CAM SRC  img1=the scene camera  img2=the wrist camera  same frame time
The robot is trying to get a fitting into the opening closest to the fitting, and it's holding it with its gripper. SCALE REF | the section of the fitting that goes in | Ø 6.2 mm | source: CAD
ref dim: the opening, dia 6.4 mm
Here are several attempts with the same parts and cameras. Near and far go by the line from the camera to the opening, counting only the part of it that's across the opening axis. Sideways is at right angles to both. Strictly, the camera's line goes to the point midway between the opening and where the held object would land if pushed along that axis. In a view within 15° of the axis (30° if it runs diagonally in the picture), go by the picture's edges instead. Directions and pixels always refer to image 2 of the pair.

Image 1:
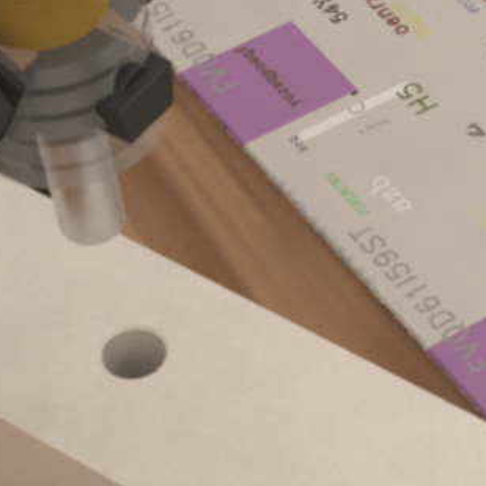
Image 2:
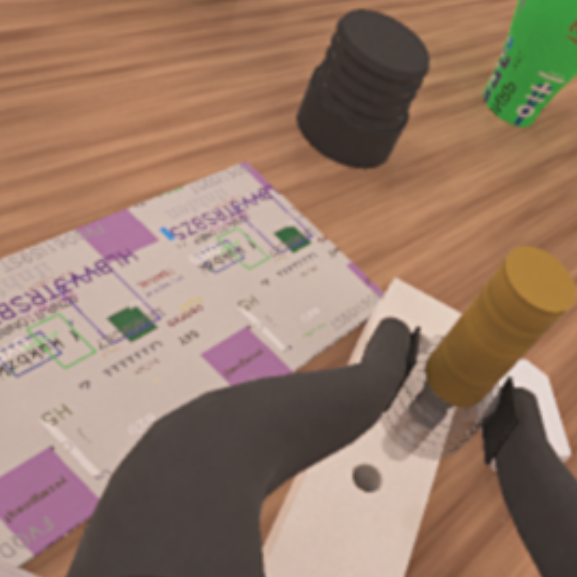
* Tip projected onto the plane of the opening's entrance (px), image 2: [363, 485]
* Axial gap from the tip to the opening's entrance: 16.9 mm

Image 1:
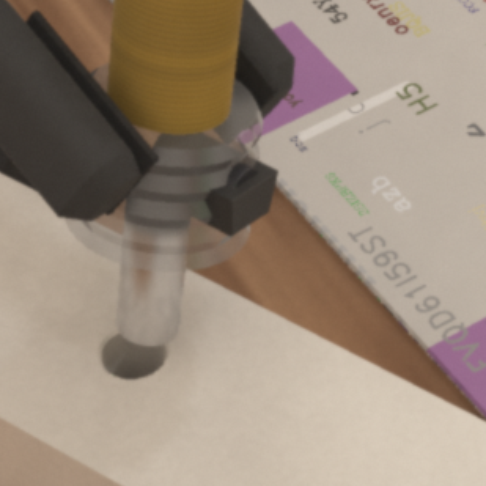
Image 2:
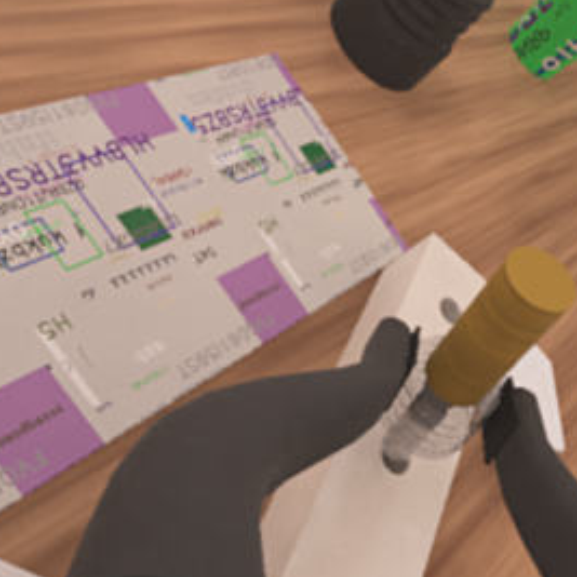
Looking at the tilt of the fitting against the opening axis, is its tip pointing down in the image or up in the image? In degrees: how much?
13.9° down
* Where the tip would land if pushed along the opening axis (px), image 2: [389, 449]
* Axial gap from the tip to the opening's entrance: 2.0 mm

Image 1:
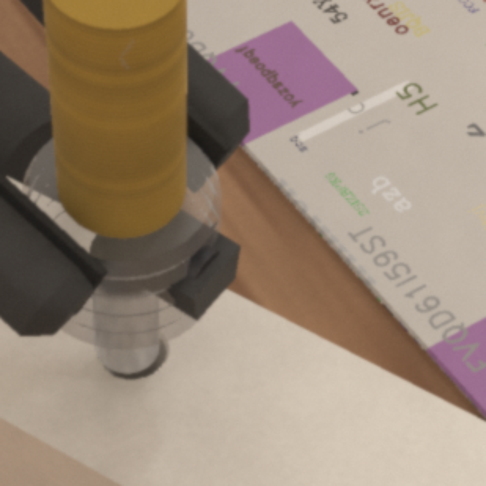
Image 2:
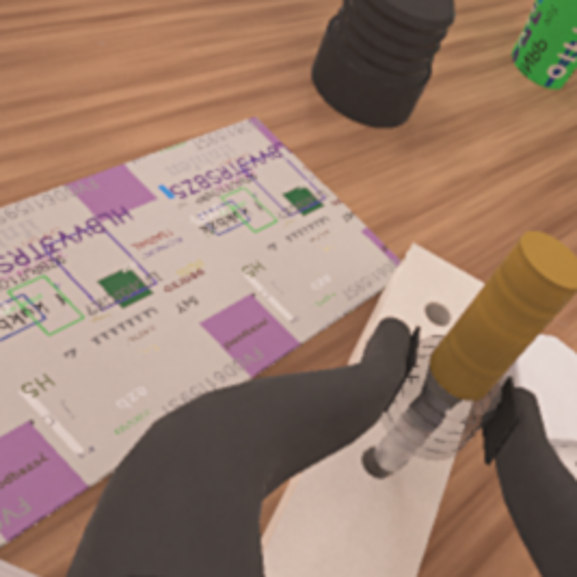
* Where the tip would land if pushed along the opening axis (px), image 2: [385, 462]
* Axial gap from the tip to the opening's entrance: 2.0 mm

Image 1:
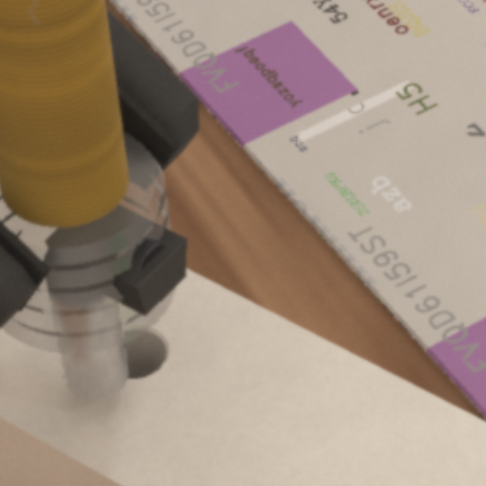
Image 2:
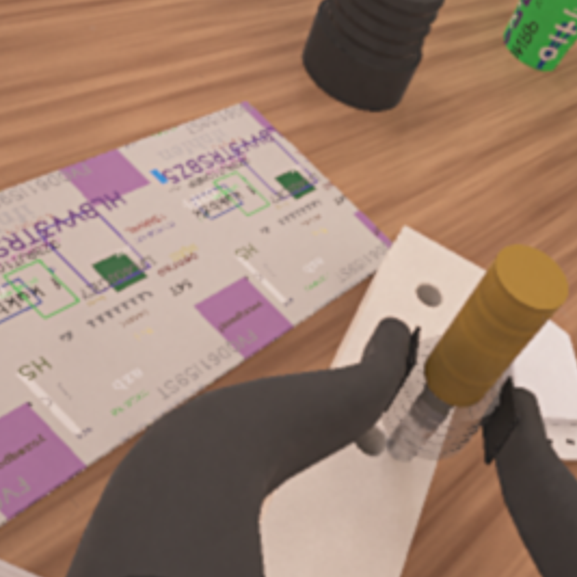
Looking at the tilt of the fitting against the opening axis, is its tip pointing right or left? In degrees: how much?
2.4° right
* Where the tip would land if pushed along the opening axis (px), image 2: [397, 451]
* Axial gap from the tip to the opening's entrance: 1.9 mm

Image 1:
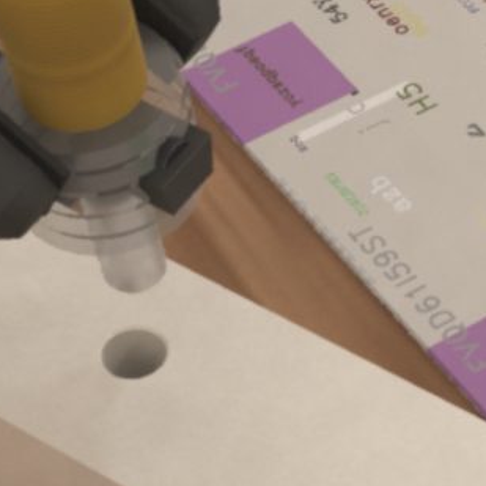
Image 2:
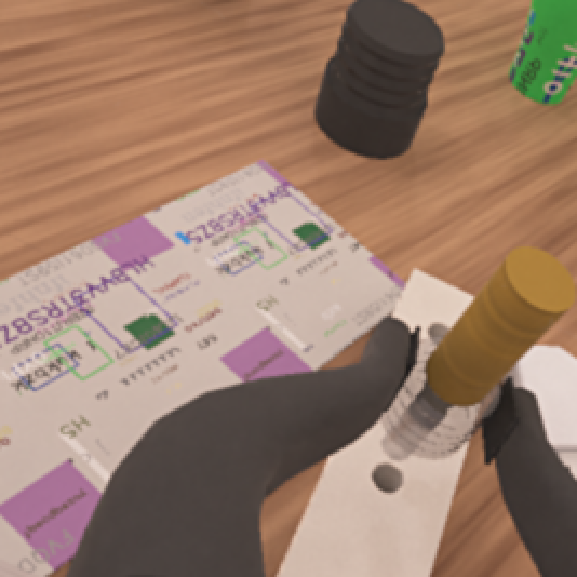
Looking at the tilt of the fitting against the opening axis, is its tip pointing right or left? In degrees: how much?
4.8° left
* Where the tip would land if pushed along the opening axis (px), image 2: [380, 472]
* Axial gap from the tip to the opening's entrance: 10.6 mm

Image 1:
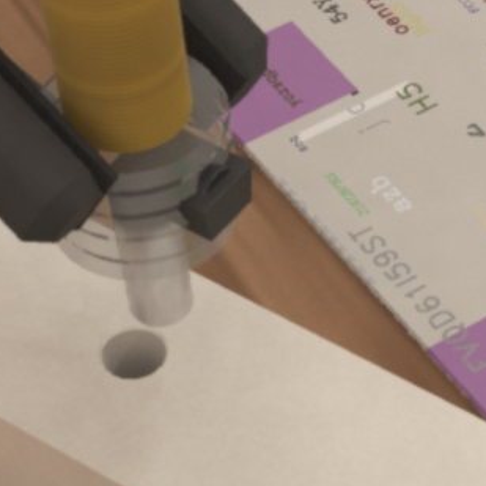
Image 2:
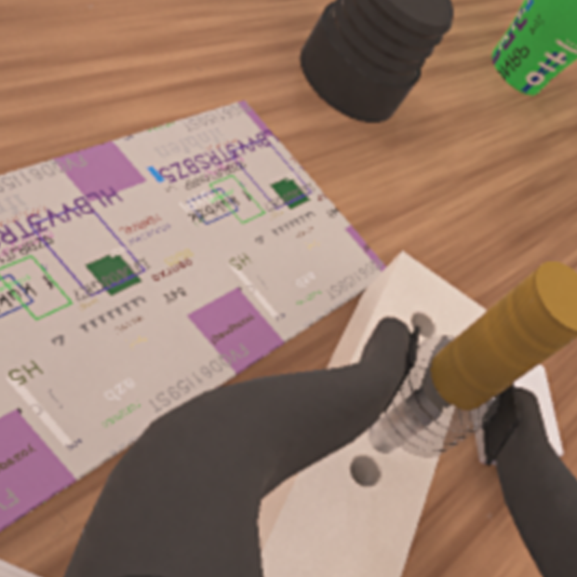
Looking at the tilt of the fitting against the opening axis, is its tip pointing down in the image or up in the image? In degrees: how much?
0.0°
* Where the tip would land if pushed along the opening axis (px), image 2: [363, 453]
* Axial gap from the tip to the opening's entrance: 7.3 mm
